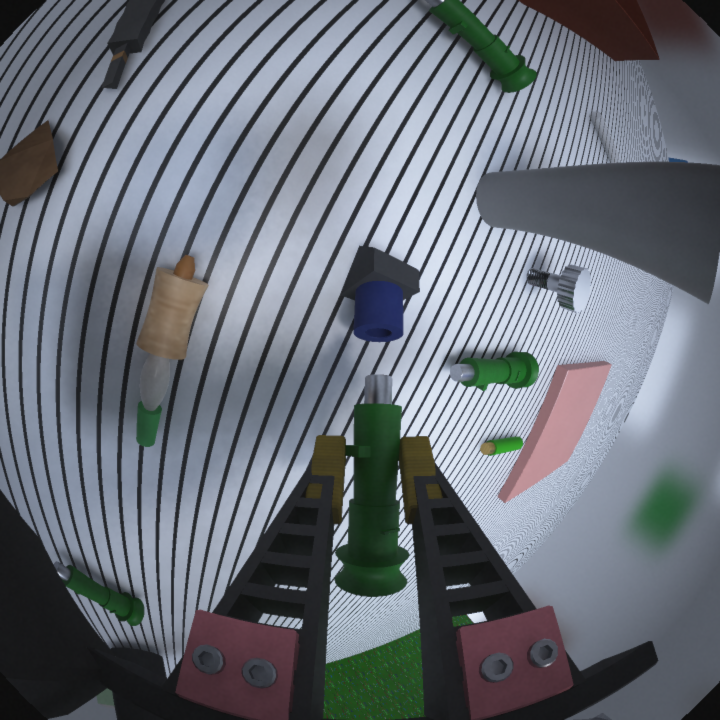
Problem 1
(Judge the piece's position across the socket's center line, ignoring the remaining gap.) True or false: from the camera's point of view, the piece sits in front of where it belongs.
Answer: True

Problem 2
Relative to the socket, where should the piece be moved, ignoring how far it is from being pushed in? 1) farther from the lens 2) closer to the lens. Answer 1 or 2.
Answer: 1

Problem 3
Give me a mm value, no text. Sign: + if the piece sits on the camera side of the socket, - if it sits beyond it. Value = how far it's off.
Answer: 3.8
